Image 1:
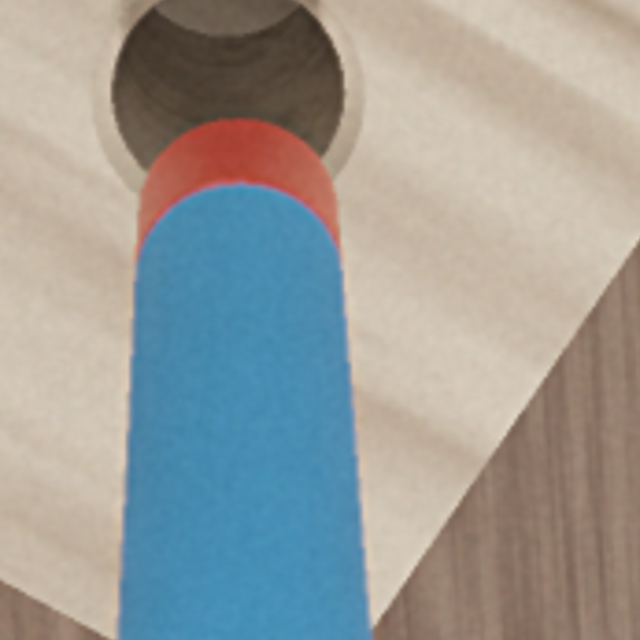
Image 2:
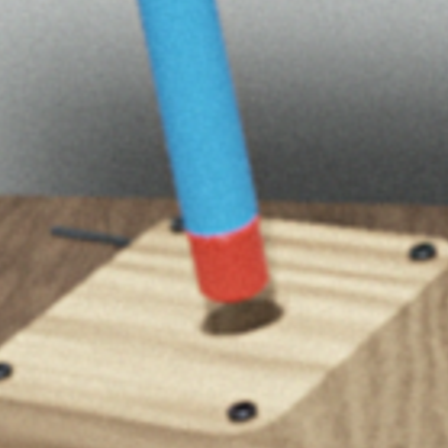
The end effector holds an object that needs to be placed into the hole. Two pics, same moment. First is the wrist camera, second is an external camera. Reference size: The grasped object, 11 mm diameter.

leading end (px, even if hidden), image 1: (237, 209)
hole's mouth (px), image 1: (228, 99)
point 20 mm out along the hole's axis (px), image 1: (229, 220)
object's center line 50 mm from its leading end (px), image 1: (243, 592)
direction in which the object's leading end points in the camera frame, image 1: [0.02, -0.45, 0.89]
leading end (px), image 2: (235, 288)
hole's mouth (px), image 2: (240, 312)
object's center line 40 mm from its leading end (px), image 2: (183, 35)
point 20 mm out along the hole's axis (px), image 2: (216, 192)
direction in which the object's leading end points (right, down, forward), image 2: [0.22, 0.79, 0.57]
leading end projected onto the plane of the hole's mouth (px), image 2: (242, 325)
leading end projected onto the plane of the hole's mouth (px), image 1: (237, 172)
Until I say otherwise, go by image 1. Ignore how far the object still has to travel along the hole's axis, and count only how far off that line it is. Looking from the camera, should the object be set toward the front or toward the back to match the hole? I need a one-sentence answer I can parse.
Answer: It should be set toward the front.
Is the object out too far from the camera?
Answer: Yes
